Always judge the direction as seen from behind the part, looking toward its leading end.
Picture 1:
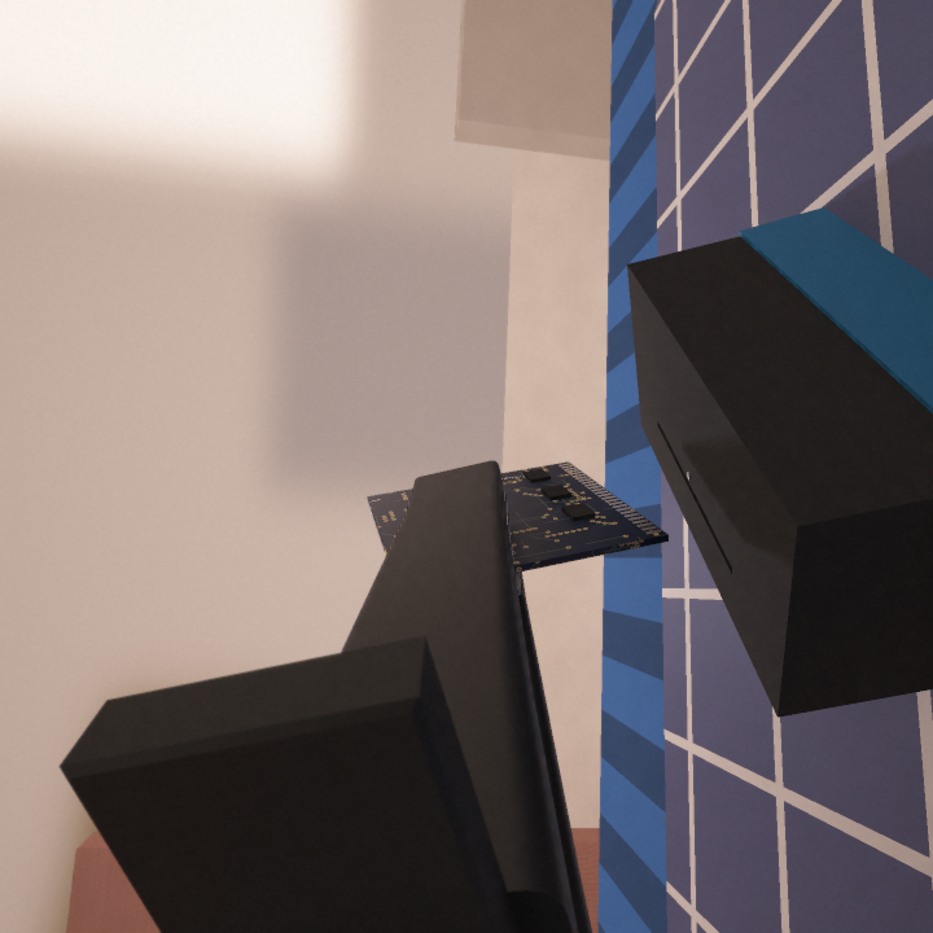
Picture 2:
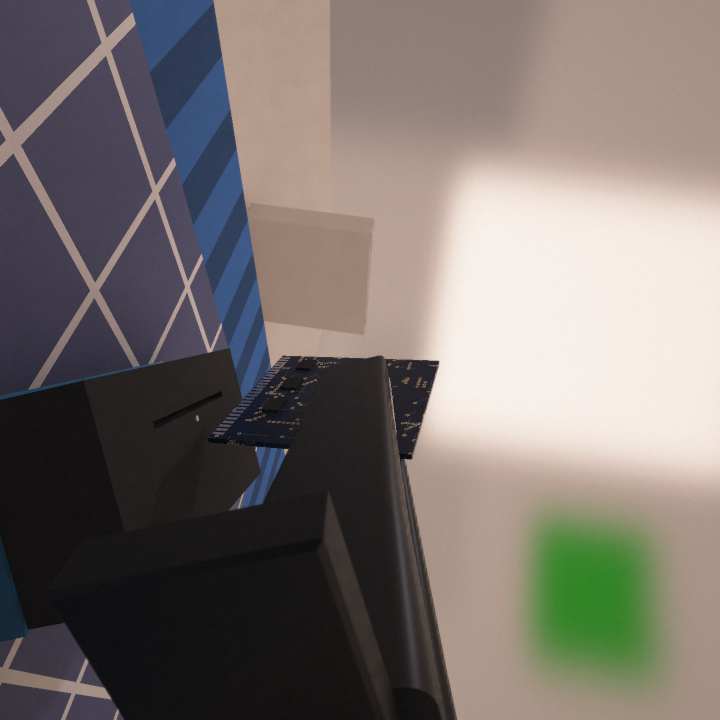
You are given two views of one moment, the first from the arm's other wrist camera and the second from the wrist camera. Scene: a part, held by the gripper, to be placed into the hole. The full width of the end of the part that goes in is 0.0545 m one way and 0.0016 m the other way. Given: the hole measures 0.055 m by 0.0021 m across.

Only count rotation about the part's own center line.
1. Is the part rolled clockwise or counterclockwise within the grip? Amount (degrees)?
counterclockwise, 1 deg
